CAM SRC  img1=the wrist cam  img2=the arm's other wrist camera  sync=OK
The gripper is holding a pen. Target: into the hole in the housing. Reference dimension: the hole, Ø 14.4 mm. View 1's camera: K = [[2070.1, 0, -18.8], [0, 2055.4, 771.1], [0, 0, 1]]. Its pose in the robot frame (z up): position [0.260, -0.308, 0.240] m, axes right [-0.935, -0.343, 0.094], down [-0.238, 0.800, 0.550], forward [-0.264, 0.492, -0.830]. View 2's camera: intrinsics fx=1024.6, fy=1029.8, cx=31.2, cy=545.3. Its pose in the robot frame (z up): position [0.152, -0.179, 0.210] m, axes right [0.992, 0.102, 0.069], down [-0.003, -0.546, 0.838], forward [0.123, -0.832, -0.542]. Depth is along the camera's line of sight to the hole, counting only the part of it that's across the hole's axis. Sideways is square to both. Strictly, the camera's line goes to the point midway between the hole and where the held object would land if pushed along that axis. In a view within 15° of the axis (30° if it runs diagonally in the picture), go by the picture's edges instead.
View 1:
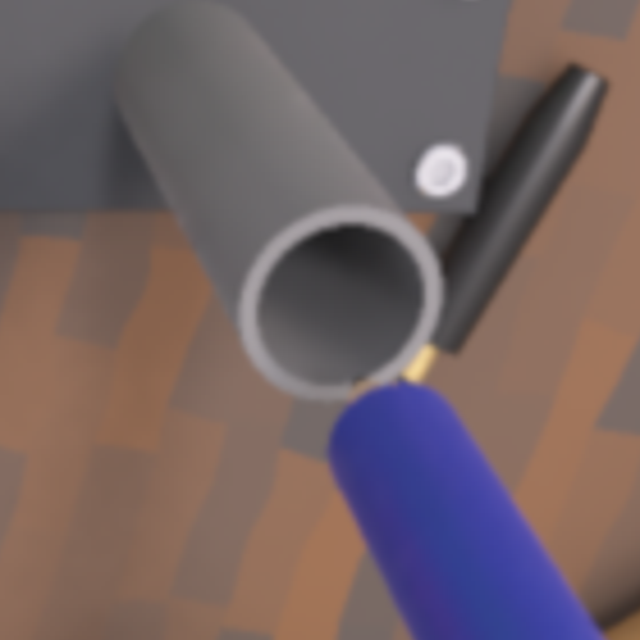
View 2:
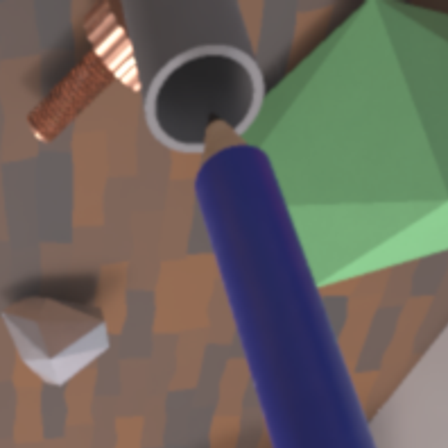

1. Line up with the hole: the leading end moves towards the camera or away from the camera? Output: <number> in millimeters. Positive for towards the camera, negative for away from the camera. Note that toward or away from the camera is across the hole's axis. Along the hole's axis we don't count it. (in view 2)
-3
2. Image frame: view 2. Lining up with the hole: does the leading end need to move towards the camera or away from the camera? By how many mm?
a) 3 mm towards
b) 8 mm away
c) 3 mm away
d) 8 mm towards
c
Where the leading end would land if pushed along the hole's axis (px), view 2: (202, 79)
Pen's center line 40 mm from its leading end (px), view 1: (485, 606)
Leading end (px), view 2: (212, 115)
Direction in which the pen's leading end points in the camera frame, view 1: [-0.05, -0.53, 0.85]
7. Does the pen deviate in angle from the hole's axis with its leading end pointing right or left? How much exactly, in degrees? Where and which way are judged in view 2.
Left, 2°
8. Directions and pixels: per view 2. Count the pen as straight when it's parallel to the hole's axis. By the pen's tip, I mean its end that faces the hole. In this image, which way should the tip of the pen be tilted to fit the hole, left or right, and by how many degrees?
Right, 2 degrees
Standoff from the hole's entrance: 8 mm
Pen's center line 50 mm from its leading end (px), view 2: (306, 397)
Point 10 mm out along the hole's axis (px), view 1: (370, 351)
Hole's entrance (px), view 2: (204, 101)
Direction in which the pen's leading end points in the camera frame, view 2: [-0.12, -0.84, 0.52]
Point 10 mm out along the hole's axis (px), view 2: (215, 145)
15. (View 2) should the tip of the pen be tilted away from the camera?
yes
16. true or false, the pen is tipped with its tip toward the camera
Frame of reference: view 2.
true
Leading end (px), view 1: (358, 383)
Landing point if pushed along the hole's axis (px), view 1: (335, 345)
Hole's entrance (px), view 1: (340, 306)
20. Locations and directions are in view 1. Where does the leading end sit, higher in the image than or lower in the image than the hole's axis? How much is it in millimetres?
Lower, 3 mm
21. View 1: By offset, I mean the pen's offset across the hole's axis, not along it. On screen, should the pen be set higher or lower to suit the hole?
higher
